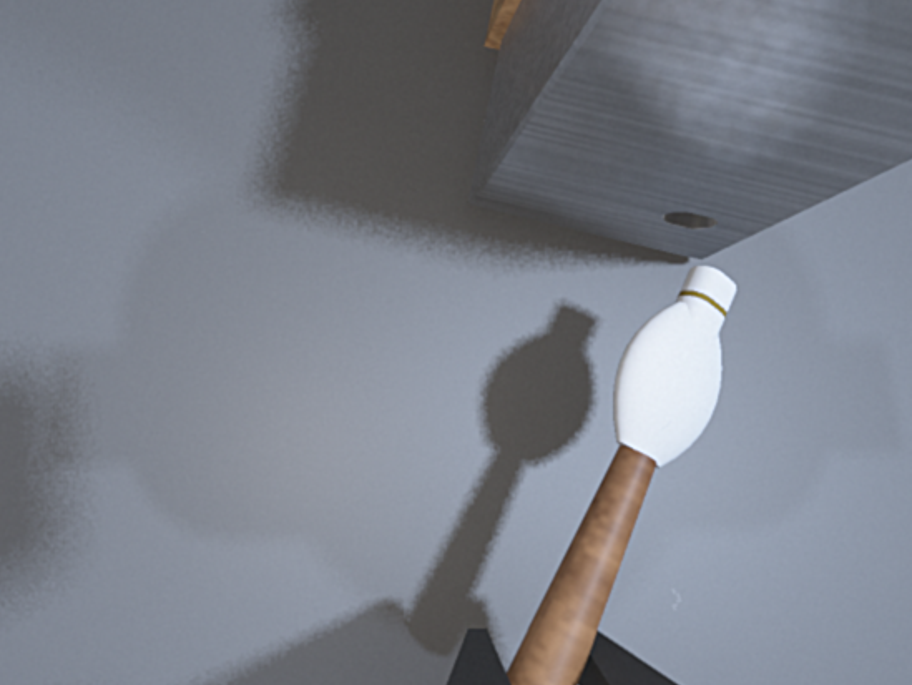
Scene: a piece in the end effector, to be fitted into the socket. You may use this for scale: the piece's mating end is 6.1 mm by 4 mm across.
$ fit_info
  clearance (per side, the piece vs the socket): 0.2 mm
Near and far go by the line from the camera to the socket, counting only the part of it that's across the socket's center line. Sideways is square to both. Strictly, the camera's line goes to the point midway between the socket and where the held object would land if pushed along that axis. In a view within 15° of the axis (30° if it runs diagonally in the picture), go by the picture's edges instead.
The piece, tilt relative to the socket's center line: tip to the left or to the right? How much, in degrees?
right, 13°
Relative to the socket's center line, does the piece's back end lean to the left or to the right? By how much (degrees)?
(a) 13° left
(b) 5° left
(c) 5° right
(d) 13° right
a
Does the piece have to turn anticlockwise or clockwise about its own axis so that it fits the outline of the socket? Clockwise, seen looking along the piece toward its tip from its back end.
anticlockwise
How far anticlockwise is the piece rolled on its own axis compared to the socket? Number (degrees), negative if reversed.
-22
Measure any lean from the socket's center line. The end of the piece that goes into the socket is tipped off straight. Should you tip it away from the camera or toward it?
toward
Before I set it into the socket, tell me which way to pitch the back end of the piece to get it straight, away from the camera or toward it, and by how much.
Away from the camera by 7°
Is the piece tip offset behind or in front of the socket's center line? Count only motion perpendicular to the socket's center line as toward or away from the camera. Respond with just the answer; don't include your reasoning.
in front
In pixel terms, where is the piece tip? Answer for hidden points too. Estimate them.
[713, 278]
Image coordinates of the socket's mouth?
[689, 220]
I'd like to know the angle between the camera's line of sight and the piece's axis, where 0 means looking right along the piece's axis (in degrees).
64°
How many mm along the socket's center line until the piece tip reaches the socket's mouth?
9.2 mm
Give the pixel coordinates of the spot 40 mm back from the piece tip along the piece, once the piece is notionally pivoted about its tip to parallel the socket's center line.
[671, 629]
